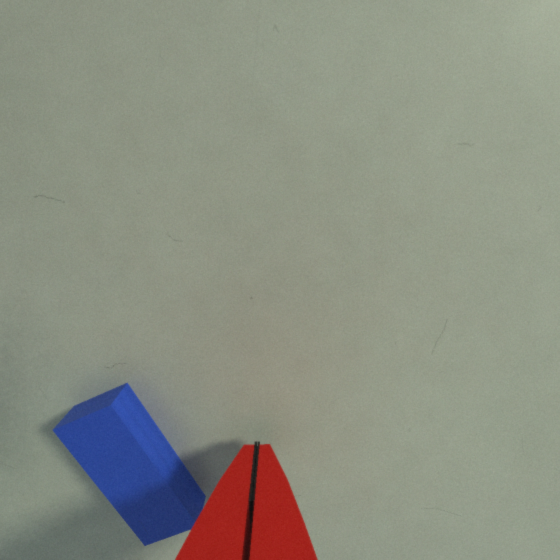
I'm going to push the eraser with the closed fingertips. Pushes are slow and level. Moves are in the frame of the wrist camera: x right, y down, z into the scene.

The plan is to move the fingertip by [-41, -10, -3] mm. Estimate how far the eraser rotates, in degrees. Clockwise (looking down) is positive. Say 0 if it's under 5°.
-24
